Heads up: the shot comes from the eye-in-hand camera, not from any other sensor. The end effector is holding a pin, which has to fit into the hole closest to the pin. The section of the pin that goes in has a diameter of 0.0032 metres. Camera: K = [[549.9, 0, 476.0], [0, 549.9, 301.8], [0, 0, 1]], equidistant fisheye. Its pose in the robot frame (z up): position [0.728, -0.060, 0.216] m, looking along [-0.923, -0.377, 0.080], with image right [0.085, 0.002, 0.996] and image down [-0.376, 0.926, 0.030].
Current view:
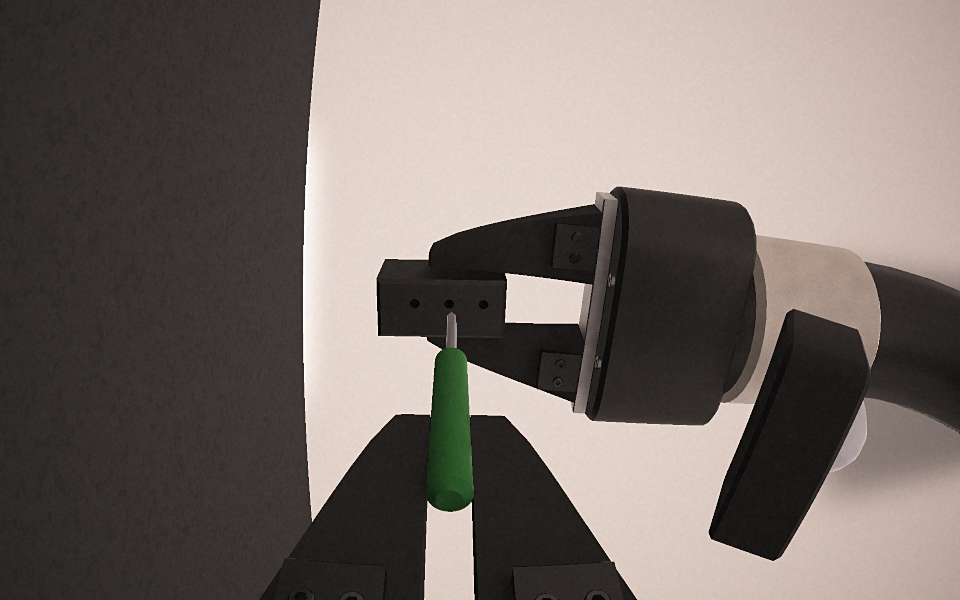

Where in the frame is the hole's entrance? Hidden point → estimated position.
[449, 304]

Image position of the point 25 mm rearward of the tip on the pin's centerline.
[451, 340]

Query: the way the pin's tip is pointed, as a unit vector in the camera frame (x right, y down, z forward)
[-0.04, -0.34, 0.94]

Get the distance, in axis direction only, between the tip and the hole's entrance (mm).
9

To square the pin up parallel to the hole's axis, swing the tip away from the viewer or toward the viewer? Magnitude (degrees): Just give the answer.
0.0°

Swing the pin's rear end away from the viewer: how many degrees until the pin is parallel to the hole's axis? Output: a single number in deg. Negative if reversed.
0.0

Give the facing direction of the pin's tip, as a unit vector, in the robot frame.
[-0.74, -0.67, 0.03]

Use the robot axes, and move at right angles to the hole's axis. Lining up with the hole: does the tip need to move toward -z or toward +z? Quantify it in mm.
1 mm -z

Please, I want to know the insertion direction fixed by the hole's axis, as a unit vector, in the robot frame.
[-0.74, -0.67, 0.03]
